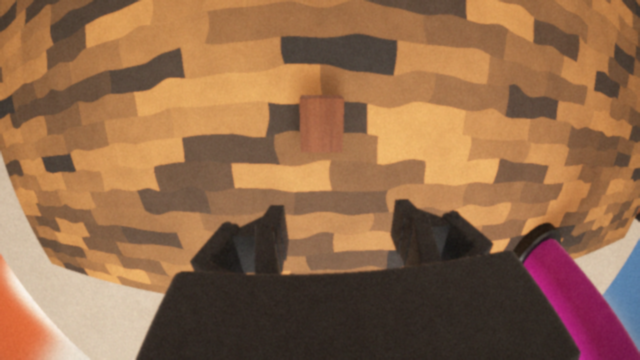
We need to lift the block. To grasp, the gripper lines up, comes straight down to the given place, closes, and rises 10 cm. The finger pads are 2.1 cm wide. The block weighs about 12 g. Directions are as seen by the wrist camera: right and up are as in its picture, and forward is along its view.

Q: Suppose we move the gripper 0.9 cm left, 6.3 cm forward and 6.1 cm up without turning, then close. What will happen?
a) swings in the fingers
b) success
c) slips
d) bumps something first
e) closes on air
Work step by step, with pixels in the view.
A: Open fingertips: (286, 122) and (355, 119)
Their height above the table: 0.7 cm
Way in: clear.
The fingers overlap it by 1.1 cm from their tips.
Width at the pads: 2.9 cm
Once gripped, the pads press on it head-on.
Weight: about 12 g
Center of mass: (321, 123), 0.1 cm horizontally from the middle of where it's gripped
The pads can hold that.
Answer: b

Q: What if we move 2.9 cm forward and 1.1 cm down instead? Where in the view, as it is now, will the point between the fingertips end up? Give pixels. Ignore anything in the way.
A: (336, 232)

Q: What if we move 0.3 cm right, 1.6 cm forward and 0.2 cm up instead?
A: (342, 212)

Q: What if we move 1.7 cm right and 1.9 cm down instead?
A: (374, 259)

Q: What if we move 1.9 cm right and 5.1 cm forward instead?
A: (362, 208)

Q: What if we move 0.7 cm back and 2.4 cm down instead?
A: (340, 275)

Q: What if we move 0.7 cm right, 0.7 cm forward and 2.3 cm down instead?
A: (352, 263)

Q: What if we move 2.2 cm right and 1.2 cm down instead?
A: (385, 245)
